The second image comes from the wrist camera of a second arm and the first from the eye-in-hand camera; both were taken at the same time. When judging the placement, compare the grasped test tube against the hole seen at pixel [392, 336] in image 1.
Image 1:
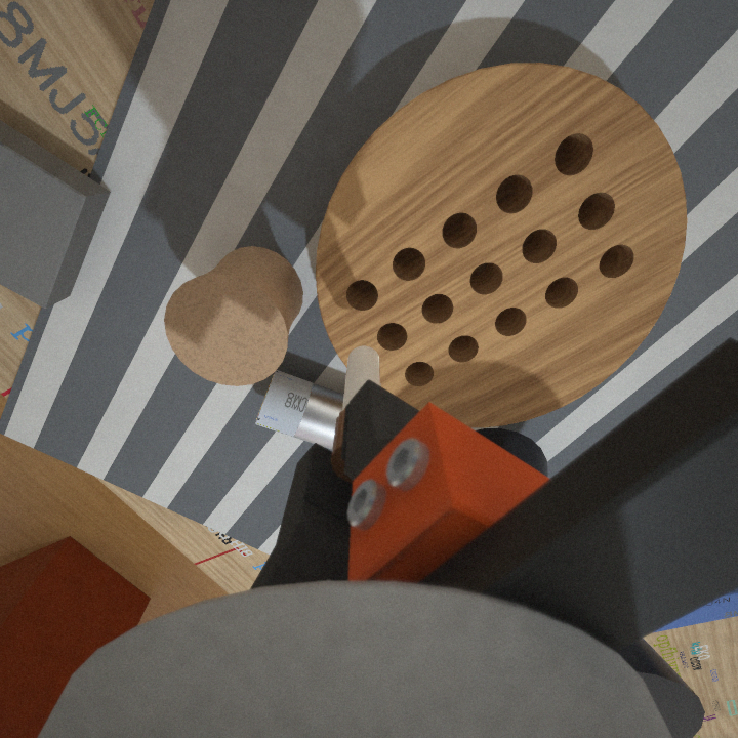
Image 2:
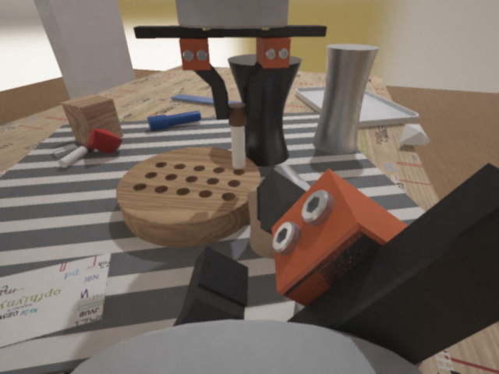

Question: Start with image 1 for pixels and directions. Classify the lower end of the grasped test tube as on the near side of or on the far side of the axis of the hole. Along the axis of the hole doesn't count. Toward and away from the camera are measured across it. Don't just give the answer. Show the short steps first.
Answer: Image 1: tip at (363, 358), hole at (392, 336)
Image 2: tip at (238, 165), hole at (234, 183)
Let g be the gap along the axis, d the offset away from image 1's camera, and s the offset to the right in image 1
s ≈ -10.3 mm
In image 1 it looks 6.2 mm out along the axis: 0.42 g + 0.91 d + 0.07 s = 6.2
In image 2 it looks 14.3 mm out along the axis: 0.83 g + 0.37 d + 0.4 s = 14.3
Solving: g = 23.7 mm, d = -3.3 mm
Answer: near side
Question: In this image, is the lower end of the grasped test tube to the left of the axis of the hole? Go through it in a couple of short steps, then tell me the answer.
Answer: Tip at (363, 358), hole at (392, 336)
Gap along the axis ≈ 23.5 mm
Pushed straight in, it lands at (364, 330)
Its miss has a component of 27.0 px left
Scale that way ≈ 2.61 px/mm
Offset = 27.0 / 2.61 = 10.3 mm
Answer: yes
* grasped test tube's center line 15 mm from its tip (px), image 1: (363, 382)
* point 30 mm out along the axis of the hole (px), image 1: (396, 376)
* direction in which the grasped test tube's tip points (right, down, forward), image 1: [0.01, -0.49, 0.87]
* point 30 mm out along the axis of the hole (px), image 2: (232, 153)
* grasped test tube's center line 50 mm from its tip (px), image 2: (236, 105)
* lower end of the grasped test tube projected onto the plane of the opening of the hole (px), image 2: (239, 189)
